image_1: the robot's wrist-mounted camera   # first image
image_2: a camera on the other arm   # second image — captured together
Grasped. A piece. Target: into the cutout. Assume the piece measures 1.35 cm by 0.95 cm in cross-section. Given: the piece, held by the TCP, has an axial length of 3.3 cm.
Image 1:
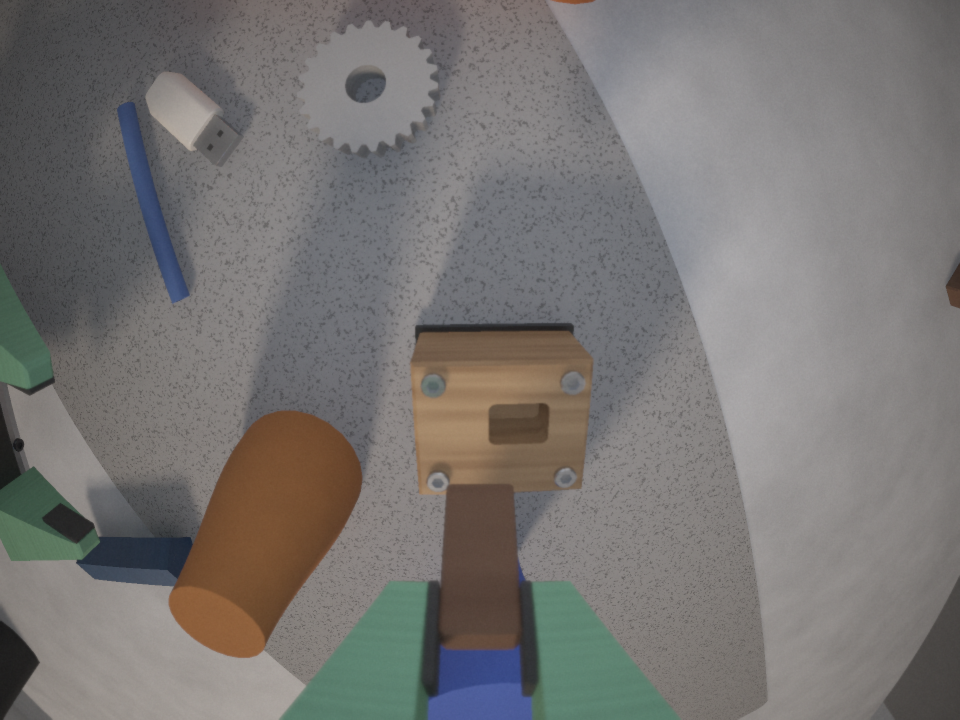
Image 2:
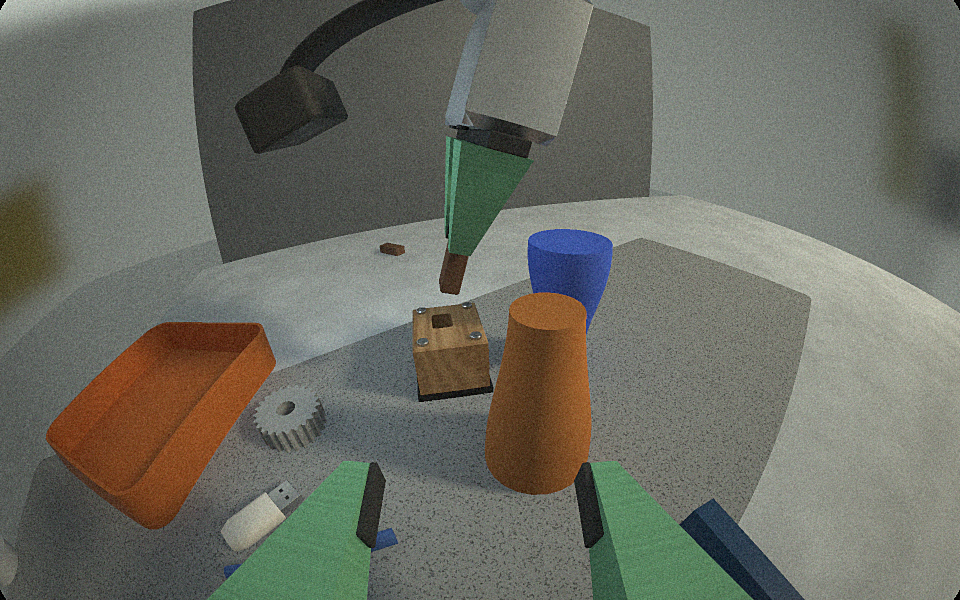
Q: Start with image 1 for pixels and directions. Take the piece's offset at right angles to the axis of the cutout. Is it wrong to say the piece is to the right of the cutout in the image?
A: Yes
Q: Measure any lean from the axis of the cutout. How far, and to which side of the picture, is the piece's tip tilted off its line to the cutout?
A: 5° to the right
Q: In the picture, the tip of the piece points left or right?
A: right
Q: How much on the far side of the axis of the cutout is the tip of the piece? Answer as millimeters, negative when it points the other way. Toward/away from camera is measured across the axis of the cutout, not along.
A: 3.1
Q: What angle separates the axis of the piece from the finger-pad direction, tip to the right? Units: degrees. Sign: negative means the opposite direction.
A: 0
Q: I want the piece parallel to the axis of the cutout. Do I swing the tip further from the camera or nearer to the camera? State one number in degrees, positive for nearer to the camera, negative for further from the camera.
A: -16
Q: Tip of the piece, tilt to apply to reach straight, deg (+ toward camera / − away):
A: -16°
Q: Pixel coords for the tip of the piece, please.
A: (479, 495)
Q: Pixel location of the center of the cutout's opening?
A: (518, 424)
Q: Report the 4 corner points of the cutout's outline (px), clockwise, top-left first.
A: (488, 404), (550, 402), (547, 443), (488, 445)
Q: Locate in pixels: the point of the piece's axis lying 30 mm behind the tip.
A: (479, 629)
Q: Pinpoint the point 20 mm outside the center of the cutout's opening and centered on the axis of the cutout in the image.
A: (529, 464)
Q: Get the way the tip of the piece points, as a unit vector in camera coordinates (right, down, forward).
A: [0.00, -0.57, 0.82]
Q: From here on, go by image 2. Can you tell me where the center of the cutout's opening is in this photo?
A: (441, 320)
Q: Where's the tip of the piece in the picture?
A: (448, 288)
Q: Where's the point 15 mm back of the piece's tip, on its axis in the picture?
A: (454, 261)
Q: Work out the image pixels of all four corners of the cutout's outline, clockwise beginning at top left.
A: (431, 315), (450, 313), (453, 326), (432, 329)
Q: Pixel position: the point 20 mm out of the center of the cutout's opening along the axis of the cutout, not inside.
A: (438, 288)
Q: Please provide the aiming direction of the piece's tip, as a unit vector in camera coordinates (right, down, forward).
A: [-0.25, 0.87, 0.43]
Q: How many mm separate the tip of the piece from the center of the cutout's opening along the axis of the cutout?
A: 24.0 mm
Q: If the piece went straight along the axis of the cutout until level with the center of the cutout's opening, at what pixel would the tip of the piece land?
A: (452, 329)
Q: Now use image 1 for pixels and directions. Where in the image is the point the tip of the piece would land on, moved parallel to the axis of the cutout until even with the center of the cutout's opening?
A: (476, 442)
